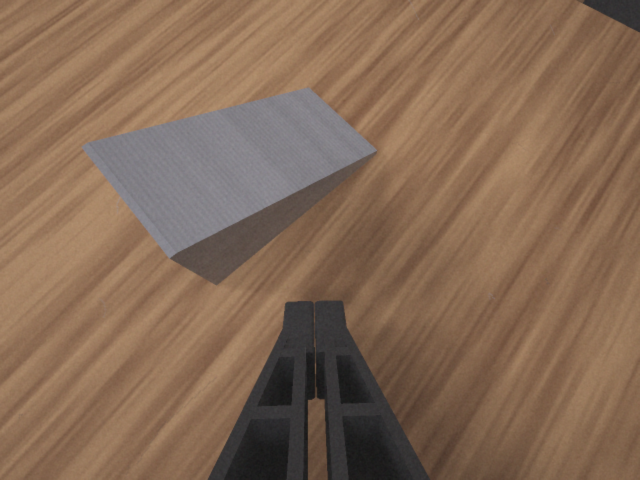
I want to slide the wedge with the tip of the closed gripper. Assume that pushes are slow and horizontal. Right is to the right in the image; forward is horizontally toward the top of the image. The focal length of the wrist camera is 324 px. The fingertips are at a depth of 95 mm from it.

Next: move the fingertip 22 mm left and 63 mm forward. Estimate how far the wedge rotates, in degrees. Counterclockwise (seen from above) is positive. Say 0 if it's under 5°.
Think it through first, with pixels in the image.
The push goes from (314, 324) to (253, 138).
In the image, it goes mostly up.
The center of mass is at (236, 180).
The push's line passes right of the center of mass.
Pushing up, right of the center of mass, turns it counterclockwise.
Answer: 36

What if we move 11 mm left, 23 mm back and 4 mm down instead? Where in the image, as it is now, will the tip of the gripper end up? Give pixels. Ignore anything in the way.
(275, 407)
